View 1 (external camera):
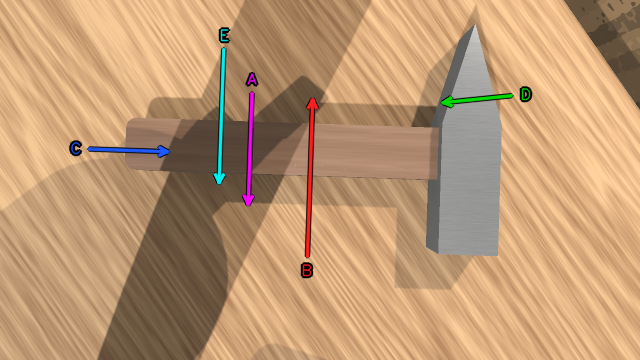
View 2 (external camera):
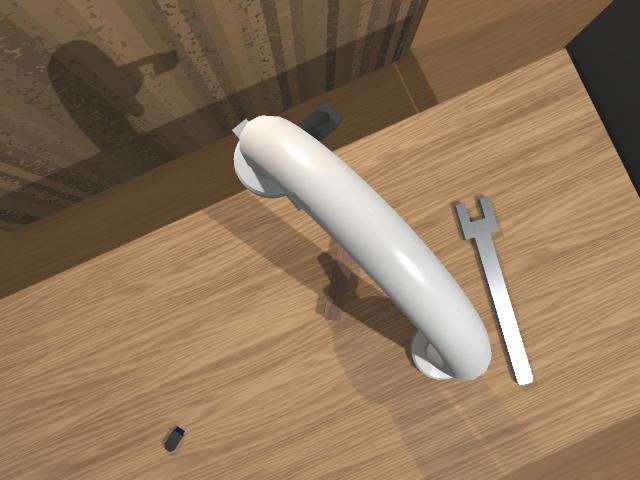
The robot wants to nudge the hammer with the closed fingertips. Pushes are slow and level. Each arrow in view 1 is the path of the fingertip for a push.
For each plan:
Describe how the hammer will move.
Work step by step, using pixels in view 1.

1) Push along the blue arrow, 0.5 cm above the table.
Center of mass: [447, 162]
Path: [89, 149] to [167, 151]
Looking along the push, its line passes 0.1 cm left of the center of mass.
That leaves almost no lever to turn it.
Answer: It slides along with almost no turn.
